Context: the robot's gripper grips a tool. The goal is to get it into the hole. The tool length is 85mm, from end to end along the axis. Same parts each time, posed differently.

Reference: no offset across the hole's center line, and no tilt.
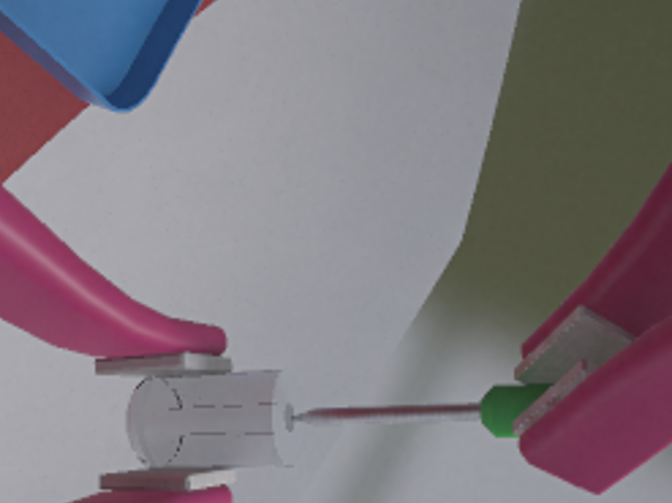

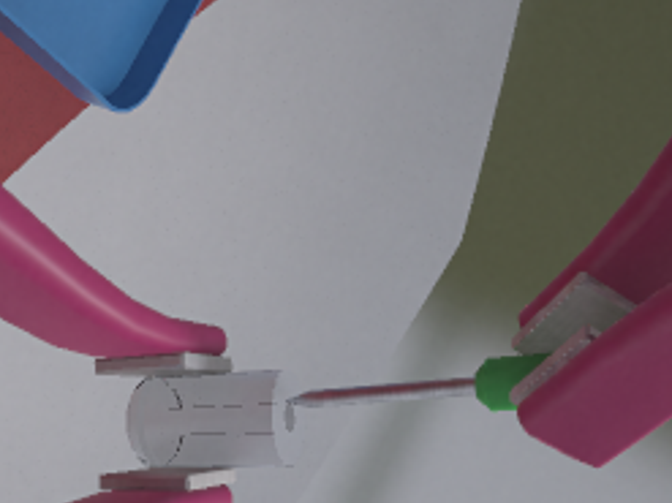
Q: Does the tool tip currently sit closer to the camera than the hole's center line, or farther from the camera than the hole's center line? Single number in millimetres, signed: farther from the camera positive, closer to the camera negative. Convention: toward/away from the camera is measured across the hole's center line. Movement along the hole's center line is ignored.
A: -1.7

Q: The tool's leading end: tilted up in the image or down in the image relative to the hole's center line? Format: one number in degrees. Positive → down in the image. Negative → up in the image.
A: +2

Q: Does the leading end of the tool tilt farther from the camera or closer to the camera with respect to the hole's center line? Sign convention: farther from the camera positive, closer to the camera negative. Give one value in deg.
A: +3
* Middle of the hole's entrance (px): (289, 417)

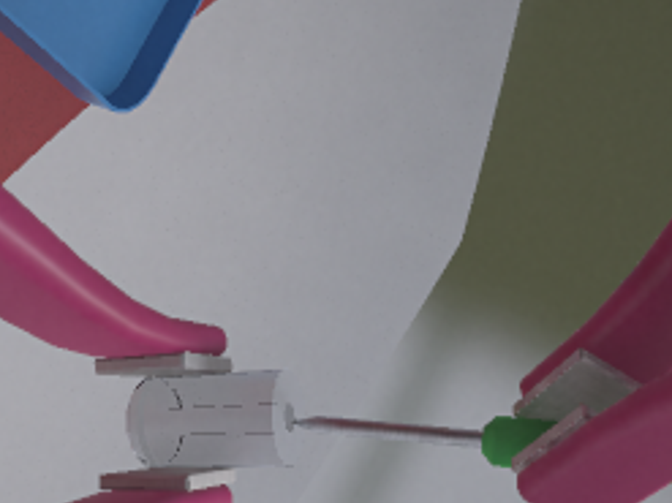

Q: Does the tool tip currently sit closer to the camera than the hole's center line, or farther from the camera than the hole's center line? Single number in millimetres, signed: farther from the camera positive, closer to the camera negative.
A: +0.7

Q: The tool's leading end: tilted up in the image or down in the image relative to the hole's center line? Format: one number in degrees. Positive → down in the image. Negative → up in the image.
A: -7

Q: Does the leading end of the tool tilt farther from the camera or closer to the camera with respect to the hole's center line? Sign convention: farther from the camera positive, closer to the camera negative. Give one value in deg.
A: -4
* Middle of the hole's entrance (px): (289, 417)

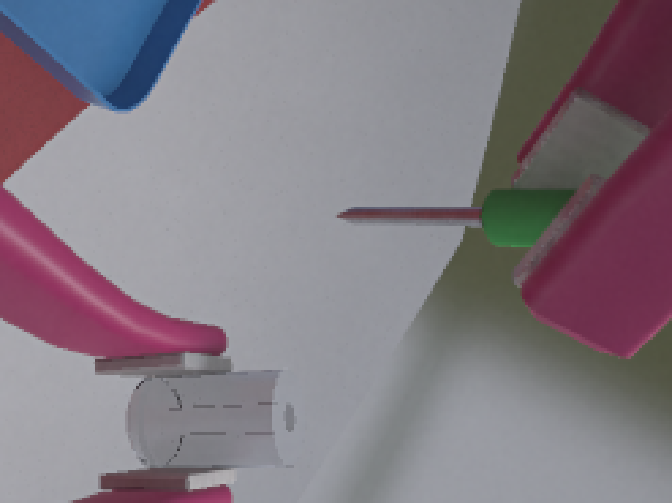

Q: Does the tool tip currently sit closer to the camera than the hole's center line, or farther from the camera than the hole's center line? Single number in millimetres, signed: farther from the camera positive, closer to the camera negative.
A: +5.8

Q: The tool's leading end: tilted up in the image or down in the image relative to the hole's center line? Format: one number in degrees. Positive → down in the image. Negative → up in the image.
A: -8

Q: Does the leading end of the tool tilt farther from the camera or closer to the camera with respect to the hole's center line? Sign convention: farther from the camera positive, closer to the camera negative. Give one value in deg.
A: +31
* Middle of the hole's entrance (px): (289, 417)

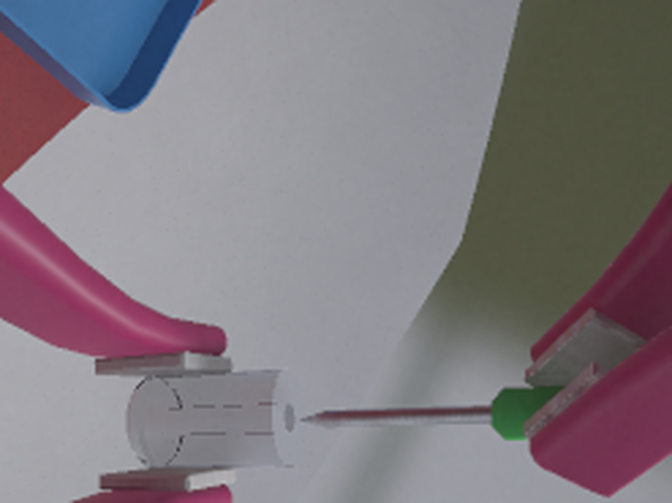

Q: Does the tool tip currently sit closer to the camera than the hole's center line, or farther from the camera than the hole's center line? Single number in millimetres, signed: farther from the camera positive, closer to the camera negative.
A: +0.5

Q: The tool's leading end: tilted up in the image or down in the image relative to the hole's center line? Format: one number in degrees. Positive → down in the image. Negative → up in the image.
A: 0

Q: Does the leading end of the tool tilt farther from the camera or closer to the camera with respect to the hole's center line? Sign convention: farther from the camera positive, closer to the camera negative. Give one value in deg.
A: 0
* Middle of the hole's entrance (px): (289, 417)

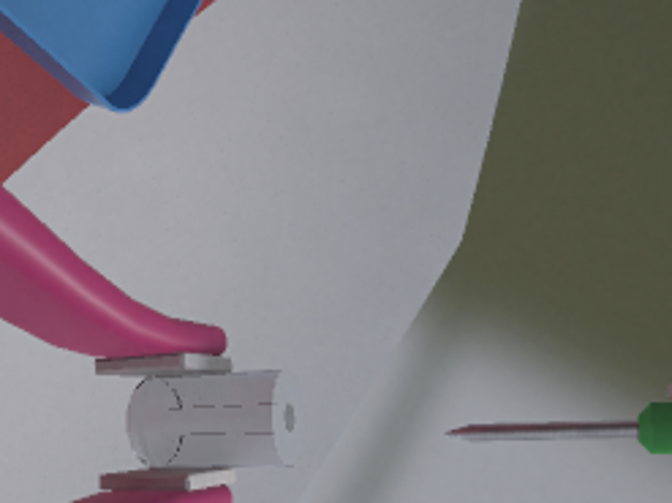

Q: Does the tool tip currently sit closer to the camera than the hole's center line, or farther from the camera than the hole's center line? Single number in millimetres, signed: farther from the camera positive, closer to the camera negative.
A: +5.3

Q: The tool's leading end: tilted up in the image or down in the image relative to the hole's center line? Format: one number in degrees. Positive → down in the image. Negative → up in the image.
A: 0

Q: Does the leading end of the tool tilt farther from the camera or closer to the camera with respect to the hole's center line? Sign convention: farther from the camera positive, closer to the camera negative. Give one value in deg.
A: 0
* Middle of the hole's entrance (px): (289, 417)

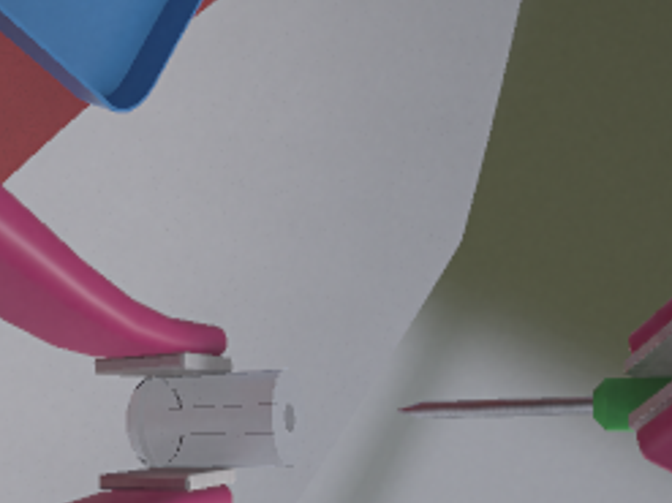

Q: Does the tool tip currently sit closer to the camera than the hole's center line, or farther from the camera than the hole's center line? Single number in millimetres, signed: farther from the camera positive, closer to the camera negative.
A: +2.3

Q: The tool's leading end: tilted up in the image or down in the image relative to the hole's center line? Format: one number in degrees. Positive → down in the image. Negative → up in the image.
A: 0

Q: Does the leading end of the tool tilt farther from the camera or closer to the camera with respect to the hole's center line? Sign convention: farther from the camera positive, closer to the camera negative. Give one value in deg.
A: 0
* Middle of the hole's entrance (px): (289, 417)

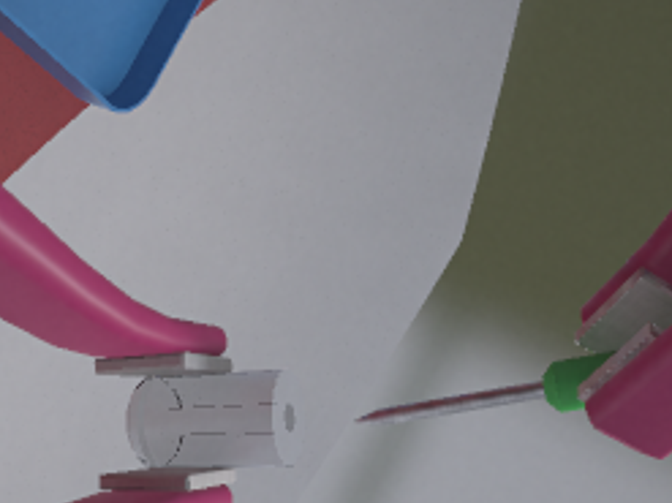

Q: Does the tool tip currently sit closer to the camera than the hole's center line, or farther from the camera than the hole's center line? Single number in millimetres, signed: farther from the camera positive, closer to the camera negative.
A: +2.7

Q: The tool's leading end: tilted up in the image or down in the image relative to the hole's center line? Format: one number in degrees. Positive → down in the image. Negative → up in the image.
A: +8

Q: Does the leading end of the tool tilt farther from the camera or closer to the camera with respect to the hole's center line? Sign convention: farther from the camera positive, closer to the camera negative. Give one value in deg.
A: -1
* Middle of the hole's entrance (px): (289, 417)
